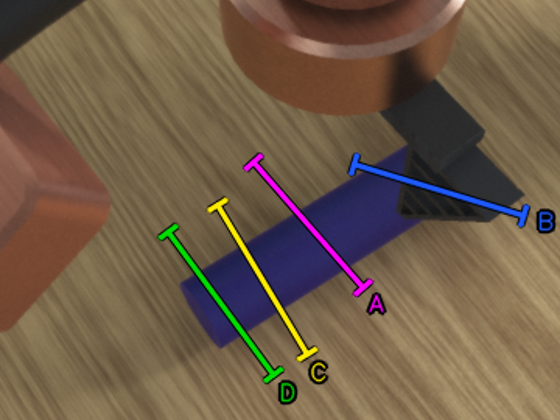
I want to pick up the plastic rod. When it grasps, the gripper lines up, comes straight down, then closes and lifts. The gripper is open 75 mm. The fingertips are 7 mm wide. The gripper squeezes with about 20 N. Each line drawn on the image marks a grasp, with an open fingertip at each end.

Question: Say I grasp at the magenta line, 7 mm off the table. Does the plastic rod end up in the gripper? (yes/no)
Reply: yes
